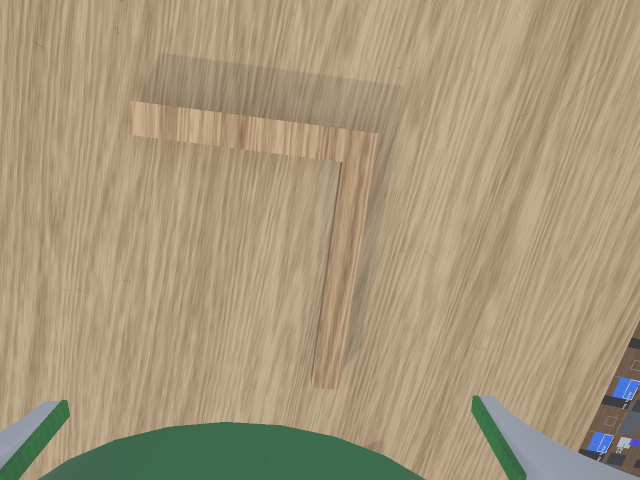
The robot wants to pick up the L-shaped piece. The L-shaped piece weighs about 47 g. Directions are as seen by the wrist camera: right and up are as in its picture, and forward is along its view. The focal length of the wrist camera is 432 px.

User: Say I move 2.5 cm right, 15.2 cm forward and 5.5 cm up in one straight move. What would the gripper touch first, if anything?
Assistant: Nothing
